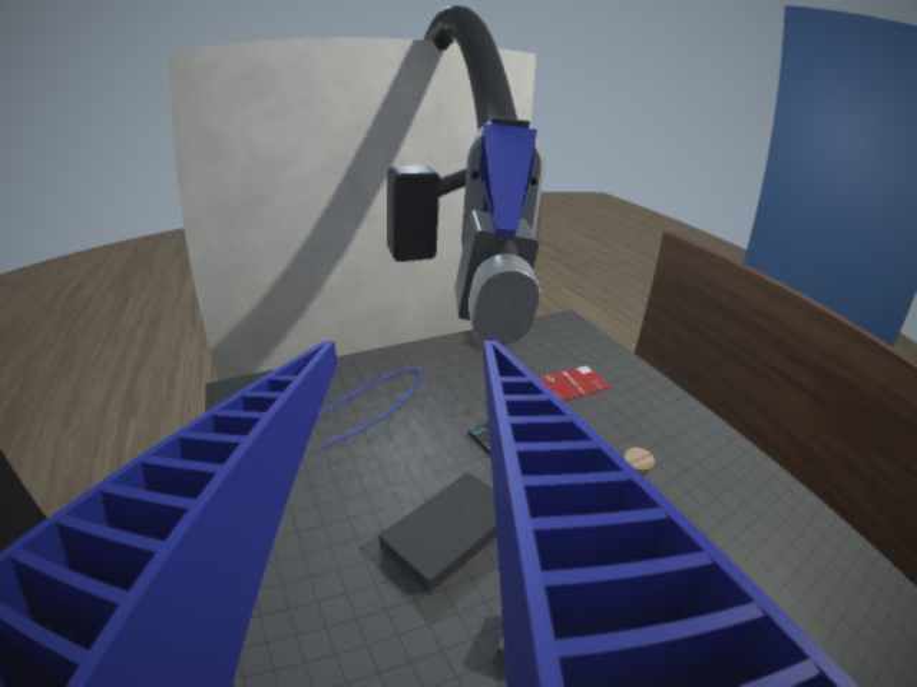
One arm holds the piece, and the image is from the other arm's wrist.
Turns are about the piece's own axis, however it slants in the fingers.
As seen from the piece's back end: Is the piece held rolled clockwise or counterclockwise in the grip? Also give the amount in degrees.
counterclockwise, 6.6°

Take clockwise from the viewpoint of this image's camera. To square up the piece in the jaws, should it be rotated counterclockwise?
yes

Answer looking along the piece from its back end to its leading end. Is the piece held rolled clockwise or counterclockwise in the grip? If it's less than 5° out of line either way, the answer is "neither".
counterclockwise

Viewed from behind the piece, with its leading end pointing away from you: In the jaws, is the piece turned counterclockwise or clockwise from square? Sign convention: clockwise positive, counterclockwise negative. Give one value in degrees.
-6.6
